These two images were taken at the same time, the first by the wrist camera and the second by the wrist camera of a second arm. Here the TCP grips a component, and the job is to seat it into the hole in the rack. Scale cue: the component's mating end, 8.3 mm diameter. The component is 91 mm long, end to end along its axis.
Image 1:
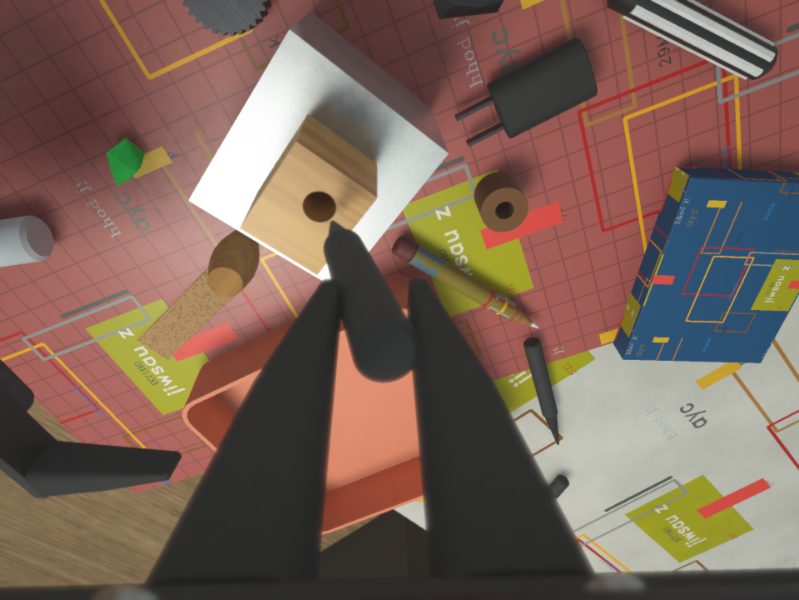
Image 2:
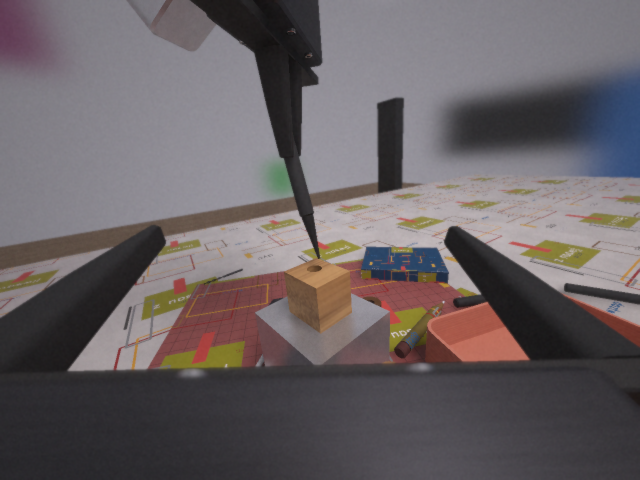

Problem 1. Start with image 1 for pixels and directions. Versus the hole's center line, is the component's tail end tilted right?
yes
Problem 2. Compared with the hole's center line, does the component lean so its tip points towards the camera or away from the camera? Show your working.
Tip at (332, 223)
50 mm back along its center line: (353, 270)
If it were straight, that would be at (318, 319)
The difference has a component of 49.1 px towards the camera
At about 3.92 px/mm, that's 49.1 / 3.92 = 12.5 mm
Its tail end leans asin(12.5 / 50) = 14° that way, so its tip points away from the camera
Answer: away
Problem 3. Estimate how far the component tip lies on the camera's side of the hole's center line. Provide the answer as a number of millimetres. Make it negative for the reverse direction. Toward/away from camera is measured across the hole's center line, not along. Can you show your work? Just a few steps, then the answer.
Image 1: tip at (332, 223), hole at (319, 207)
Image 2: tip at (319, 258), hole at (314, 268)
Let g be the gap along the axis, d the offset away from image 1's camera, and s the offset to the right in image 1
s ≈ 4.8 mm
In image 1 it looks 3.6 mm out along the axis: 0.4 g + 0.92 d - 0.03 s = 3.6
In image 2 it looks 6.4 mm out along the axis: 0.9 g - 0.21 d + 0.38 s = 6.4
Solving: g = 5.5 mm, d = 1.7 mm
Answer: -1.7
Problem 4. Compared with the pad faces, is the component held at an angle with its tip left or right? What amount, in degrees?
left, 9 deg
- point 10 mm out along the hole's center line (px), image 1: (316, 220)
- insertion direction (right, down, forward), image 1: [-0.04, -0.54, 0.84]
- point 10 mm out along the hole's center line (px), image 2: (313, 254)
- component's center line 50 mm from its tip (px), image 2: (299, 186)
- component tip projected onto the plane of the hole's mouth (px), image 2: (319, 265)
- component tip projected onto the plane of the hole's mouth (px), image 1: (334, 215)
